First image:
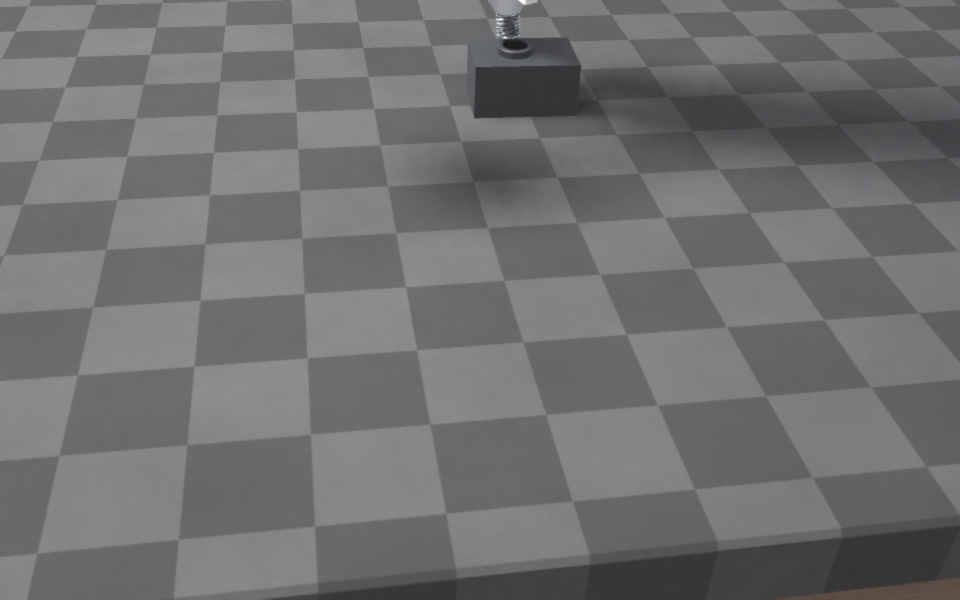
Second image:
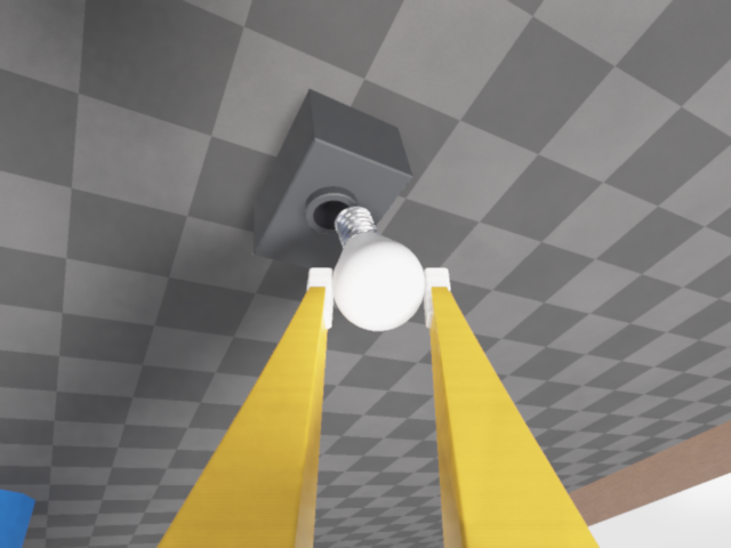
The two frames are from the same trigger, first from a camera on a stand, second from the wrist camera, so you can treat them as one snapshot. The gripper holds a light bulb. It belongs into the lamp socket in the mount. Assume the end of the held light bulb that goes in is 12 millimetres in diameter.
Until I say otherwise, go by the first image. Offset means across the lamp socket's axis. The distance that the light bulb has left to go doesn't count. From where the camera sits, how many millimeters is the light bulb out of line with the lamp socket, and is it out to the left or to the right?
3.4 mm, to the left

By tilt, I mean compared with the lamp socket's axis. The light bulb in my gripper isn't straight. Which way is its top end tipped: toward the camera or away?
Away from the camera.

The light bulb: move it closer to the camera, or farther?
Closer

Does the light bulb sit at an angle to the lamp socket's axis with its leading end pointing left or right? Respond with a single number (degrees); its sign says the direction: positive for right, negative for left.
5

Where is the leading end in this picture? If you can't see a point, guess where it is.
(508, 36)

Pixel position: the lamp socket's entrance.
(515, 45)

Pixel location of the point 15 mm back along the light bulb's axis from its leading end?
(507, 5)

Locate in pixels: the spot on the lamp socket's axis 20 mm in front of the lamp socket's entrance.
(517, 5)

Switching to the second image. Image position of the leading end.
(352, 219)

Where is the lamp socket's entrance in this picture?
(332, 215)

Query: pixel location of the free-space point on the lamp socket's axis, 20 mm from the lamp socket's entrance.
(338, 261)

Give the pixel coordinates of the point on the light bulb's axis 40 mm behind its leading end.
(393, 320)

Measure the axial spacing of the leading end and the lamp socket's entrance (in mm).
2.3 mm

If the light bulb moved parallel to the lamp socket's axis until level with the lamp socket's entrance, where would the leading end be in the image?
(351, 214)

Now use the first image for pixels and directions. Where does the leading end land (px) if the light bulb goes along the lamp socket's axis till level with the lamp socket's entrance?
(508, 40)

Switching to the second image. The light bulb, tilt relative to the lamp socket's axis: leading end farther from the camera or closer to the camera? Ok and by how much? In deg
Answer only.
Closer, 1 deg

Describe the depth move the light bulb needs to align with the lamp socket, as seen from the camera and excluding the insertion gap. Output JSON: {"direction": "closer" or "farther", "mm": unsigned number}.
{"direction": "closer", "mm": 0.9}

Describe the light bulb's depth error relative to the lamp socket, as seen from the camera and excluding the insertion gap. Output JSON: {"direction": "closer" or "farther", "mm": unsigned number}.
{"direction": "farther", "mm": 0.9}
